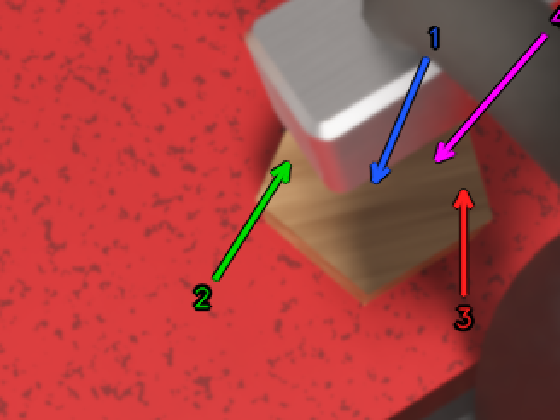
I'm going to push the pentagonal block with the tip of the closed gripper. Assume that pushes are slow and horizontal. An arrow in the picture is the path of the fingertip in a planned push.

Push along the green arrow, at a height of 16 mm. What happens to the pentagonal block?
It slides, and turns clockwise by about 30° (seen from above).
